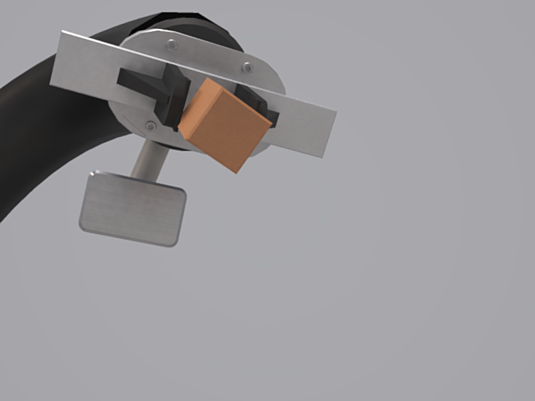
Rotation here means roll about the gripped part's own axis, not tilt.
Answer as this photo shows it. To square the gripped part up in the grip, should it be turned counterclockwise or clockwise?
counterclockwise
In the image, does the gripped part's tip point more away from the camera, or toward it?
toward
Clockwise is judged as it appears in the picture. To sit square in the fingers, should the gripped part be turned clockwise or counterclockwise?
counterclockwise
